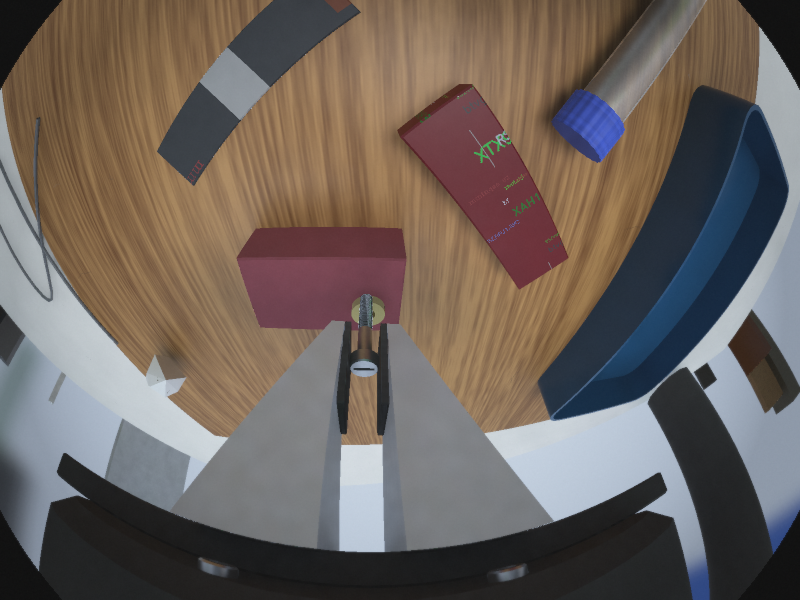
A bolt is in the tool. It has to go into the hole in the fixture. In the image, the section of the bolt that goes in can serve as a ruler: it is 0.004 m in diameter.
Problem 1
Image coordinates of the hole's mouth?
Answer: [368, 314]
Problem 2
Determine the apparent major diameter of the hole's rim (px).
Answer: 14 px
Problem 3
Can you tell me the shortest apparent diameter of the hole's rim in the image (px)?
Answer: 10 px
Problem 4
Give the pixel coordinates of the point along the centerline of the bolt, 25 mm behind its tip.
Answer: [364, 361]
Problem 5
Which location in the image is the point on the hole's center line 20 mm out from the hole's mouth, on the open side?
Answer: [367, 362]
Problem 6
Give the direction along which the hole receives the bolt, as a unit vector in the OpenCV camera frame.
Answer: [-0.07, -0.68, 0.73]
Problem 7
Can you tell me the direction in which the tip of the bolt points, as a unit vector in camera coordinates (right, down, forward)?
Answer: [-0.06, -0.64, 0.76]
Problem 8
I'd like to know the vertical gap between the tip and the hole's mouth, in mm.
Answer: 1.5 mm
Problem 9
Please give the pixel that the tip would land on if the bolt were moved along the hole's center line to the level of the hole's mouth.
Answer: [366, 295]
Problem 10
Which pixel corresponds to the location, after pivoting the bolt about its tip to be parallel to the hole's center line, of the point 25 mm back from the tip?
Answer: [365, 363]
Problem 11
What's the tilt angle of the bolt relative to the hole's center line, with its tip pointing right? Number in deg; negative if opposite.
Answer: 0
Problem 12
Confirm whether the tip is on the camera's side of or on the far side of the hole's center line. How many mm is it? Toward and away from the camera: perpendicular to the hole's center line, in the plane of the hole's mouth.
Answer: camera's side, 9.0 mm
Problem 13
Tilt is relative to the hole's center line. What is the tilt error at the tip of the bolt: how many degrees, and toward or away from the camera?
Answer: 3° away from the camera
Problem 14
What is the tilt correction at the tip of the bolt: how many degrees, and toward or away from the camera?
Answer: 3° toward the camera
